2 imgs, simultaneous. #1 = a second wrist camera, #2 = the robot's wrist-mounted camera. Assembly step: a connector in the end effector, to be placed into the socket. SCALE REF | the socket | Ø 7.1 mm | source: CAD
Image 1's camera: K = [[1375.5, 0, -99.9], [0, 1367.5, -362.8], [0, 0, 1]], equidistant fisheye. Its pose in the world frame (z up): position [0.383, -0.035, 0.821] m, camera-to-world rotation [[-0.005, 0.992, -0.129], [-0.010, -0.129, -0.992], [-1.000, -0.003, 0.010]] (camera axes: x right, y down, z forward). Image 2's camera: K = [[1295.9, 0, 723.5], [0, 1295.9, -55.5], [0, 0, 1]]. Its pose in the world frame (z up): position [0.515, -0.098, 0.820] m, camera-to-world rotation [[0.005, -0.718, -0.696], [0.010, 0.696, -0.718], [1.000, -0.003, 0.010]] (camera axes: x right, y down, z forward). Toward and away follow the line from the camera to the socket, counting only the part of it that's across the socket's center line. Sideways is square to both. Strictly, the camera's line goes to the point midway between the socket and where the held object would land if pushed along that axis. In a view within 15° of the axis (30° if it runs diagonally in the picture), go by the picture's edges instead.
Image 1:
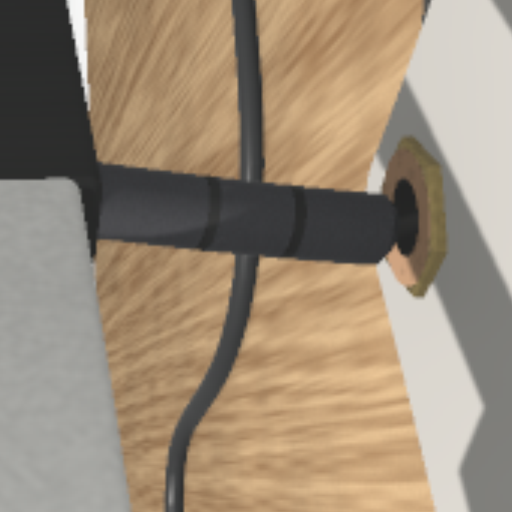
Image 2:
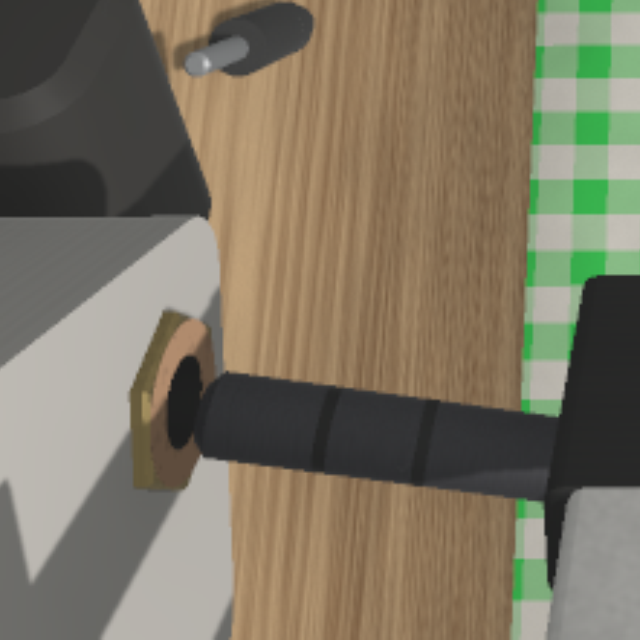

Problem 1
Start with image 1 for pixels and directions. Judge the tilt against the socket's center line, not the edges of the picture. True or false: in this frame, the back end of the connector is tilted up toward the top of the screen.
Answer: True

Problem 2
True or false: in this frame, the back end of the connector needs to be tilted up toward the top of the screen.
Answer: False

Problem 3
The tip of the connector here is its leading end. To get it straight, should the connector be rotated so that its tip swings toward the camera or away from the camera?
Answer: Toward the camera

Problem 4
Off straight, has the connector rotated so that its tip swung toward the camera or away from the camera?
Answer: Away from the camera

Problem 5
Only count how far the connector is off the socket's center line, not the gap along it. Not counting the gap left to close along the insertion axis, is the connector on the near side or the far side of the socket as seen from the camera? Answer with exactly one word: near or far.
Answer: near

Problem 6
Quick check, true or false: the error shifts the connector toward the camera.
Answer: True

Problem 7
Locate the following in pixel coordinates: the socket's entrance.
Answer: [405, 217]

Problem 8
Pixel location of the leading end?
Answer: [387, 230]

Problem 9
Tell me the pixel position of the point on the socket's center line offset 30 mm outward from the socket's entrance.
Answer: [62, 238]

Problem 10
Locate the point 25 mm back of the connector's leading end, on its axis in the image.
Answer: [109, 201]

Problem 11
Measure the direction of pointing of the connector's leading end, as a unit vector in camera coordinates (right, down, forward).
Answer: [0.98, 0.19, 0.02]

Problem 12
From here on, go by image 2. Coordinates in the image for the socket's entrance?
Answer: [184, 401]

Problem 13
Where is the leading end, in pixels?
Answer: [203, 412]

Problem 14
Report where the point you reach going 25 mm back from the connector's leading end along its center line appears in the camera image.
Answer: [527, 455]

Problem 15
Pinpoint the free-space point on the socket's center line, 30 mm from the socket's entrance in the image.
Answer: [570, 398]

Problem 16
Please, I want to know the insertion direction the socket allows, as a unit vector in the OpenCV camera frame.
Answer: [-1.00, 0.00, -0.01]

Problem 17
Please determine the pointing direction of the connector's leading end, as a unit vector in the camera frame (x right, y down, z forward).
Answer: [-0.98, -0.17, -0.10]

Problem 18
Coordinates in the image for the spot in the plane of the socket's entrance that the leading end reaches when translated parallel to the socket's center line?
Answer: [177, 412]

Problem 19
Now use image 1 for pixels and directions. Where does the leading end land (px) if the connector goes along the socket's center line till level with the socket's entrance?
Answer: [409, 228]

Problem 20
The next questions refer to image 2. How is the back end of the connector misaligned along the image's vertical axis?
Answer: Tilted down

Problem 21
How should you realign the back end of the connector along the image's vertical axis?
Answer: Tilt it up
